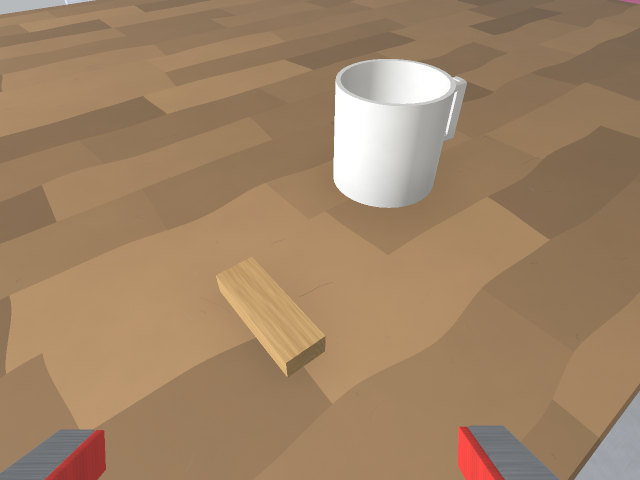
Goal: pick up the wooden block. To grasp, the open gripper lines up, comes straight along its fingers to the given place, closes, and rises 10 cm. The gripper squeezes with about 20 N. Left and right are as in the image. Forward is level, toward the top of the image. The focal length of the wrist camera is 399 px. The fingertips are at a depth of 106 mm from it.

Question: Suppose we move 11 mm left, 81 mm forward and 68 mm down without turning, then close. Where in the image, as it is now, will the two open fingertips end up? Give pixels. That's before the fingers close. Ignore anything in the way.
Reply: [192, 332] and [368, 331]

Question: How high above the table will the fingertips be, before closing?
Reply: 16 mm

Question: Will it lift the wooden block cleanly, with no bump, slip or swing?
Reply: No

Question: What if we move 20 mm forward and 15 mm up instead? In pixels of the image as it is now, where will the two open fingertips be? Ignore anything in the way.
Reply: [113, 350] and [452, 347]

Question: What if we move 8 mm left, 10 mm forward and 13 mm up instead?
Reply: [71, 392] and [428, 388]

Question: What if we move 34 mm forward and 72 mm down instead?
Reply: [194, 428] and [401, 426]

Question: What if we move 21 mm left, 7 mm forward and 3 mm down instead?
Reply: [43, 427] and [373, 424]

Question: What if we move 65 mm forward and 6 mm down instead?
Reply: [176, 279] and [412, 277]

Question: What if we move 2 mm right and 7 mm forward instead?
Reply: [122, 421] and [457, 417]
